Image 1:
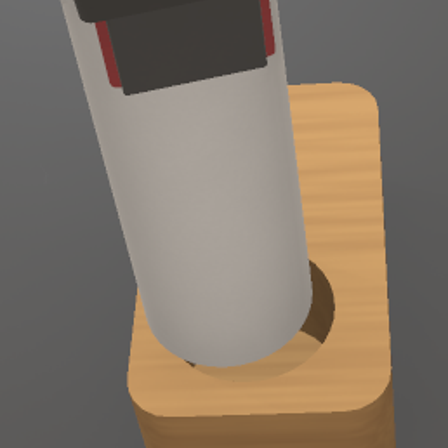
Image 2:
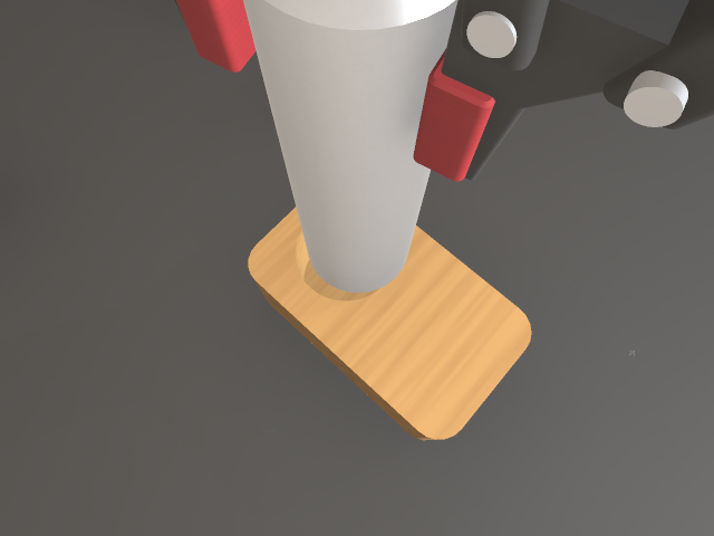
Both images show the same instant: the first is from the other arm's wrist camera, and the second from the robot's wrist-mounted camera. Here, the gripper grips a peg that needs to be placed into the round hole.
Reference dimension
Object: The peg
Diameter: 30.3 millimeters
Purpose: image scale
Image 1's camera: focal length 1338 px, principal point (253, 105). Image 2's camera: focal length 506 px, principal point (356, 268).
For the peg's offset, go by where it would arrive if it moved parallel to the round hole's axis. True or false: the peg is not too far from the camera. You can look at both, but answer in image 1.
False
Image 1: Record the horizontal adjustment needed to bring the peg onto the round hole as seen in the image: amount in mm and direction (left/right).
3.4 mm right
